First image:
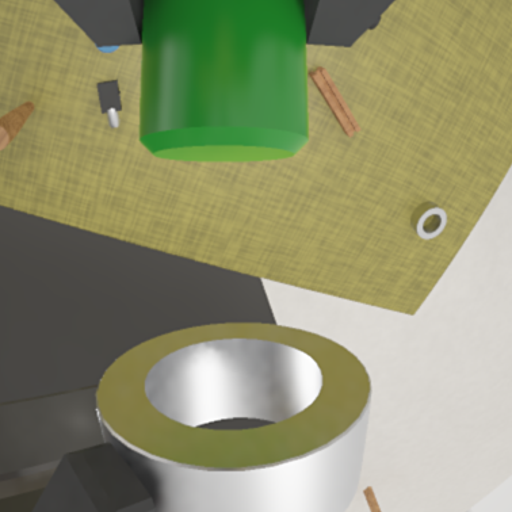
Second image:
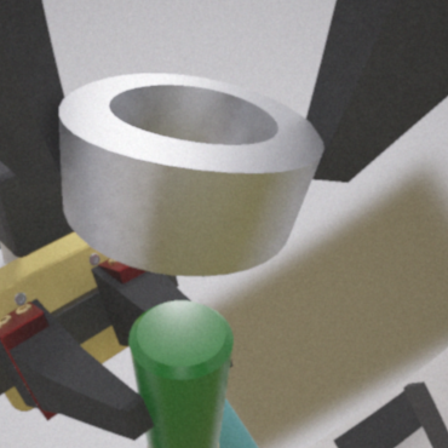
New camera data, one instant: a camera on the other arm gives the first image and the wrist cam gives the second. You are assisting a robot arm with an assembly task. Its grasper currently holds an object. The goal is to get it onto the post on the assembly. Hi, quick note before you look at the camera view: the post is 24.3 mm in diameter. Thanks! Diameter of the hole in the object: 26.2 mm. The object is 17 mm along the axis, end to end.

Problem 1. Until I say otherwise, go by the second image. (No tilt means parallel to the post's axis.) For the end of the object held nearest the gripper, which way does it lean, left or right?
right
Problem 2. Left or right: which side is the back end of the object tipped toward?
Right
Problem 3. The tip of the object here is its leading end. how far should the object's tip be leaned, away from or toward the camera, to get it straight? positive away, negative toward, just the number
-5°
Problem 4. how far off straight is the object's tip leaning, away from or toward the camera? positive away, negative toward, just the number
+5°
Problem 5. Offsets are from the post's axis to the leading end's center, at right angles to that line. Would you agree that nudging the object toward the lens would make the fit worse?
No
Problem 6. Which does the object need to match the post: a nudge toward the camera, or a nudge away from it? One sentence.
It needs a nudge toward the camera.
